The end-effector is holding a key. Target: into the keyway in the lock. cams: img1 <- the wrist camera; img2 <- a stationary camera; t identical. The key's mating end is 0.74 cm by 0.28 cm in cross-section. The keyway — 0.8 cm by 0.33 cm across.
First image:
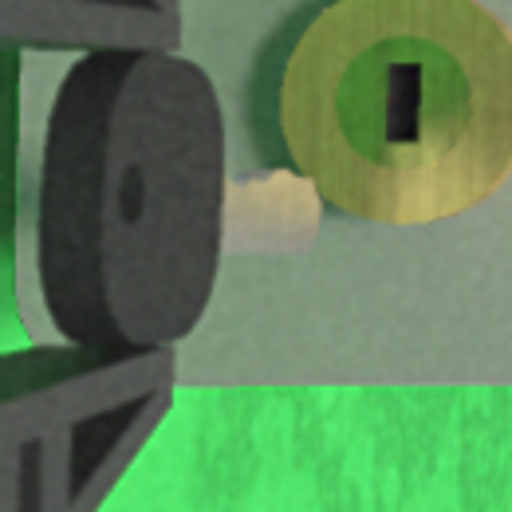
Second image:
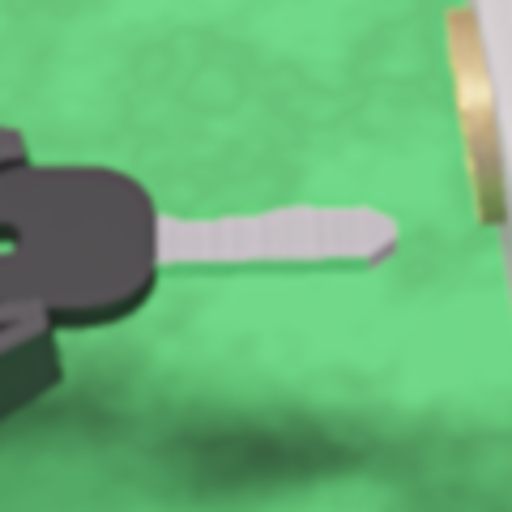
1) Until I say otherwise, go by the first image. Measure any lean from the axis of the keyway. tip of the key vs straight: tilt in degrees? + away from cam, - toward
+6°
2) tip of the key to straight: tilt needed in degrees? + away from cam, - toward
-6°
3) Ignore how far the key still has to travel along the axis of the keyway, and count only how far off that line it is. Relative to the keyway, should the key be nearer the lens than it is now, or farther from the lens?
Nearer
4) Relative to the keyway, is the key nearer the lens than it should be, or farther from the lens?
Farther
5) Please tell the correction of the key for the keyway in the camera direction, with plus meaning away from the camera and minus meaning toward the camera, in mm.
-5.8 mm
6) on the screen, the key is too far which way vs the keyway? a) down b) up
a
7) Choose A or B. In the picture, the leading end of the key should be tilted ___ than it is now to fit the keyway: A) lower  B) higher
B
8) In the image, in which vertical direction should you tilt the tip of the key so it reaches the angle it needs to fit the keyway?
Up
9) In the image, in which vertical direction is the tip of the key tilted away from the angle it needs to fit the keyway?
Down
